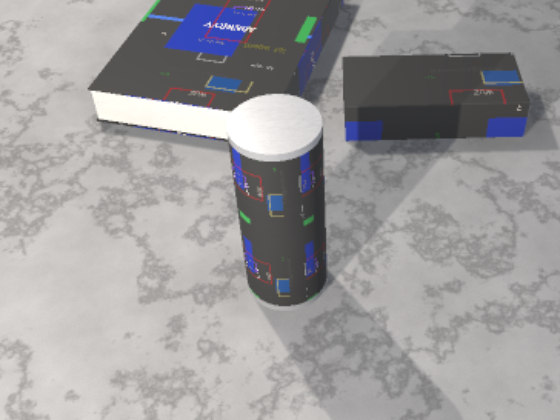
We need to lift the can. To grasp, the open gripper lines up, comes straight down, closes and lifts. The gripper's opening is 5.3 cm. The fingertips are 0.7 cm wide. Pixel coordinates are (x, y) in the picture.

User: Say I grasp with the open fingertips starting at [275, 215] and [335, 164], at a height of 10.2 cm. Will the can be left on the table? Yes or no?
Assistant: Yes
